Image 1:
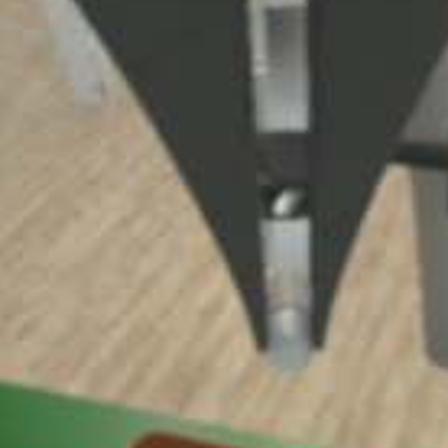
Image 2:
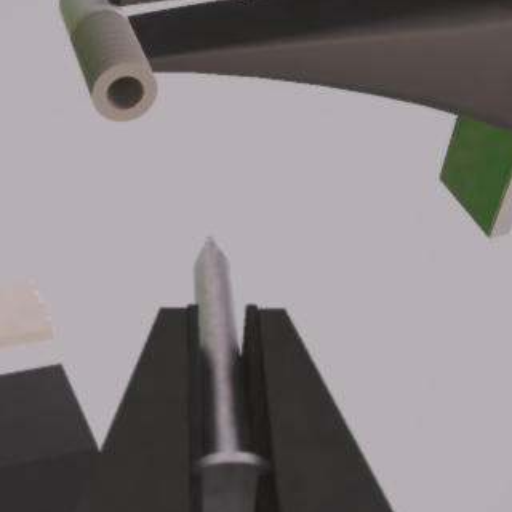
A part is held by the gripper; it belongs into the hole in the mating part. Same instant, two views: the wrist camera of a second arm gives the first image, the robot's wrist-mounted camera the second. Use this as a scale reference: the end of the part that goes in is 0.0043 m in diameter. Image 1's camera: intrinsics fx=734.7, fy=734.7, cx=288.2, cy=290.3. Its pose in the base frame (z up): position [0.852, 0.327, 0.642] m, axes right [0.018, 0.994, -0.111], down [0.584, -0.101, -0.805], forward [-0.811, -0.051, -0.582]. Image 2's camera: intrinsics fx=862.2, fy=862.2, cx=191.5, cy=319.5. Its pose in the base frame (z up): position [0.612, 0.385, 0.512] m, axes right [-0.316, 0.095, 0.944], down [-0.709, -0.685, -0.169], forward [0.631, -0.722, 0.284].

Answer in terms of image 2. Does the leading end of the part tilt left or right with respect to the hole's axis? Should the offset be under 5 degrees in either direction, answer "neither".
right
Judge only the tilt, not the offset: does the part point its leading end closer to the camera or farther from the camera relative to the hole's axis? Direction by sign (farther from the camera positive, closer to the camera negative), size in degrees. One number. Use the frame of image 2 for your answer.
14
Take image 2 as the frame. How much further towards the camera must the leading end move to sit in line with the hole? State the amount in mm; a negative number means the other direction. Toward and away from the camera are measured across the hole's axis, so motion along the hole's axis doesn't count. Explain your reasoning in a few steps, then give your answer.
Image 2: leading end at [209, 238], hole at [125, 93]
Image 1: leading end at [278, 214], hole at [287, 285]
Let g be the gap along the axis, d the offset away from image 2's camera, and s the offset to the right in image 2
s ≈ 2.6 mm
In image 2 it looks 19.2 mm out along the axis: 0.58 g + 0.82 d - 0.02 s = 19.2
In image 1 it looks -1.9 mm across the axis (right is positive): -0.95 d + 0.31 s = -1.9
Solving: g = 29.2 mm, d = 2.8 mm
Answer: 2.8
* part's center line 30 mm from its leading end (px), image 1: [295, 191]
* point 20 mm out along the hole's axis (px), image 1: [286, 242]
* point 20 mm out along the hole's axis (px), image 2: [162, 182]
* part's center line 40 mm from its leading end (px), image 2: [230, 499]
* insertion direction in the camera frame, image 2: [-0.28, -0.72, 0.64]
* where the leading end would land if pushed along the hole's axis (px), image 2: [149, 101]
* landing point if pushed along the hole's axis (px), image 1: [279, 273]
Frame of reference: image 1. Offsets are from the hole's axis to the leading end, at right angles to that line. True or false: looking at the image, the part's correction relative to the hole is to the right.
True
